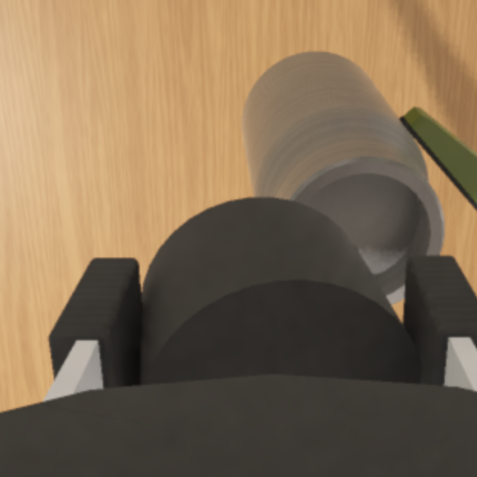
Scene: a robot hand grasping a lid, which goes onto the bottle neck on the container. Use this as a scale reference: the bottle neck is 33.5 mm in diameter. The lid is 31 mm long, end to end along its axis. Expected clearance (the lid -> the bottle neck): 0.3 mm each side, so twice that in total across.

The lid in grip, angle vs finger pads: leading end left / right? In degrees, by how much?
left, 8 degrees
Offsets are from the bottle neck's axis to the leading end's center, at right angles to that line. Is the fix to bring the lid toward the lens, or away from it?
Away from the lens, 8.5 mm.
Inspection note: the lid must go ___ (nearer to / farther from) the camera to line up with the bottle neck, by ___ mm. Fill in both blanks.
Farther from, 8.5 mm
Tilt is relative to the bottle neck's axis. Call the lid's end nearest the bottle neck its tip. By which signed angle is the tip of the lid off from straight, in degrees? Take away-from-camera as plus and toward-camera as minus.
+2°
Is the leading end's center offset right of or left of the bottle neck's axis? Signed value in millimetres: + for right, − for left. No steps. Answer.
-21.0
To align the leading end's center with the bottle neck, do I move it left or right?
right
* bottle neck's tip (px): (361, 240)
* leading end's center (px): (256, 307)
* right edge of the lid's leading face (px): (366, 272)
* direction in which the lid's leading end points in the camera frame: [-0.14, -0.48, 0.86]
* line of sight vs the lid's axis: 27 degrees
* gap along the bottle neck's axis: 29.5 mm
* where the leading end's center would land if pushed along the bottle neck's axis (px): (245, 233)
